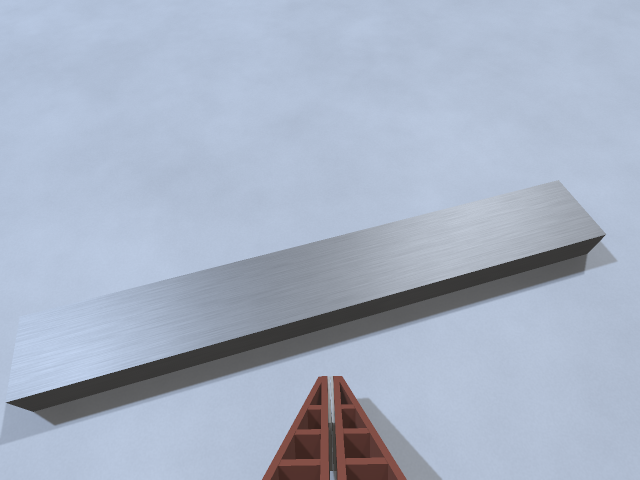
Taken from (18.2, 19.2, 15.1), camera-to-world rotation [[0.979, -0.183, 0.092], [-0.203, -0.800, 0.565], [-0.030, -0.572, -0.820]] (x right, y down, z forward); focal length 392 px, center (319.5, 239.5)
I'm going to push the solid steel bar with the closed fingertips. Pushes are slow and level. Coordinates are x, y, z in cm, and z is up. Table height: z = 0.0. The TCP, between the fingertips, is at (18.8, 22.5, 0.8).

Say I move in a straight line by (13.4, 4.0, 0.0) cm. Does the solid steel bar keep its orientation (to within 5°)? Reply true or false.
true

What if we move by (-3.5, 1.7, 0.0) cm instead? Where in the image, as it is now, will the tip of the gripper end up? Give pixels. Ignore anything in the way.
(226, 369)

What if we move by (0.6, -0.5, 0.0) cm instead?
(352, 406)

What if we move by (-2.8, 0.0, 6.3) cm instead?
(197, 354)
